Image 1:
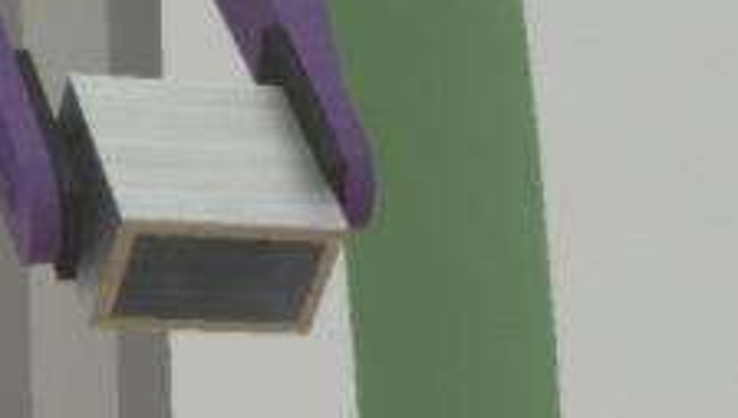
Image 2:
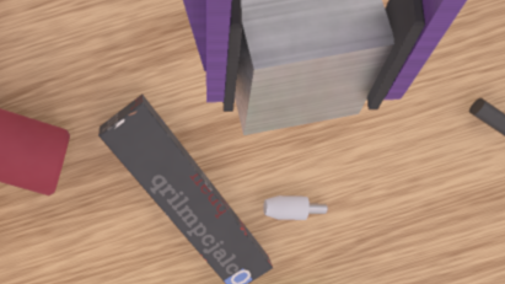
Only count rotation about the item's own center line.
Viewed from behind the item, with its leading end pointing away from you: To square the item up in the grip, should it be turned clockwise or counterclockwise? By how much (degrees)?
11° clockwise

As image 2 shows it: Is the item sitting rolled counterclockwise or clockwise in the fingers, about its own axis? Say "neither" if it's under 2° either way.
counterclockwise

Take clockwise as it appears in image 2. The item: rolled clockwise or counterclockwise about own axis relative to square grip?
counterclockwise
